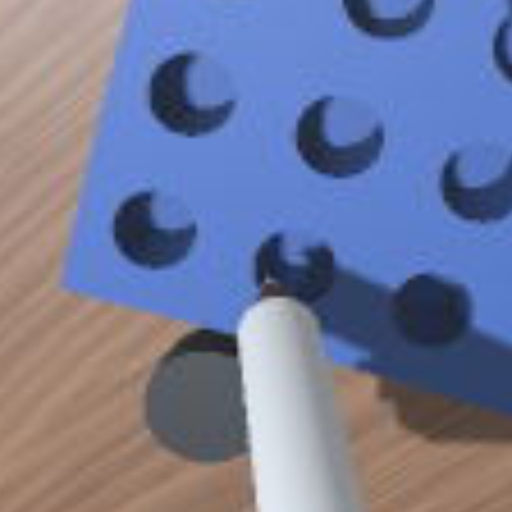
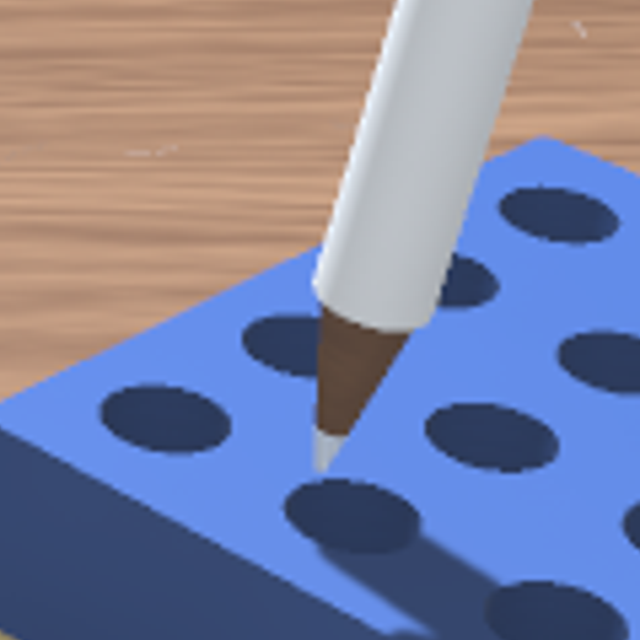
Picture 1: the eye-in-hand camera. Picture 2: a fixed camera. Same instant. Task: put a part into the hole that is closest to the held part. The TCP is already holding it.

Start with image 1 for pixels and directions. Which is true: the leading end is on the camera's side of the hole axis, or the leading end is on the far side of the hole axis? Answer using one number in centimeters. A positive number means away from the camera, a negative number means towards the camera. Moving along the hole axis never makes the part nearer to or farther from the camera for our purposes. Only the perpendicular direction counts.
0.1

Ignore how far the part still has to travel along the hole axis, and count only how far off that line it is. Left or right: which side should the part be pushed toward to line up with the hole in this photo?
right

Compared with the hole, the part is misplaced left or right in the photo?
Left

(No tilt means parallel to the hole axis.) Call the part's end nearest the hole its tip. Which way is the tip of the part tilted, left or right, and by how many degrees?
Left, 7 degrees

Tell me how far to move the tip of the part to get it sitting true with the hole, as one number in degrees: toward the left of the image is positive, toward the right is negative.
-7°

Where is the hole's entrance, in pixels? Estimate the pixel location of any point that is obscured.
(294, 268)

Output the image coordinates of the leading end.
(268, 280)

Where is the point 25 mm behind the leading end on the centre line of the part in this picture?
(277, 328)

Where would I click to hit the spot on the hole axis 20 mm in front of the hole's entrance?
(290, 304)

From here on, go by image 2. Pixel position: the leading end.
(319, 468)

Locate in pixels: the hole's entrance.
(353, 516)

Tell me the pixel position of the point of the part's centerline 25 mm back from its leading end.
(368, 312)

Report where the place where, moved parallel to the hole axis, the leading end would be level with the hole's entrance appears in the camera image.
(314, 506)

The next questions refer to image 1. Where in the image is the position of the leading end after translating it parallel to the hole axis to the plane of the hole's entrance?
(270, 271)

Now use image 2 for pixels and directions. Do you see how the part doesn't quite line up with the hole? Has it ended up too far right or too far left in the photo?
It's ended up too far left.

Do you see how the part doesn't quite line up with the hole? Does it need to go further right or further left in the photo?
It needs to go further right.
